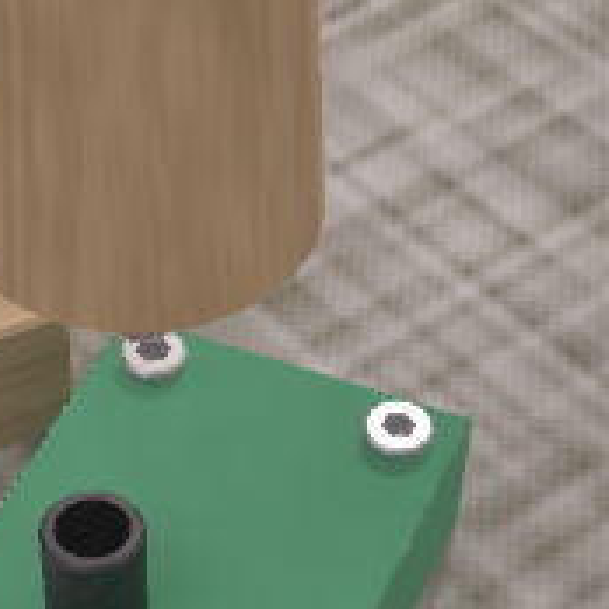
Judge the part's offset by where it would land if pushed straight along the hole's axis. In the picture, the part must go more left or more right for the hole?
More left
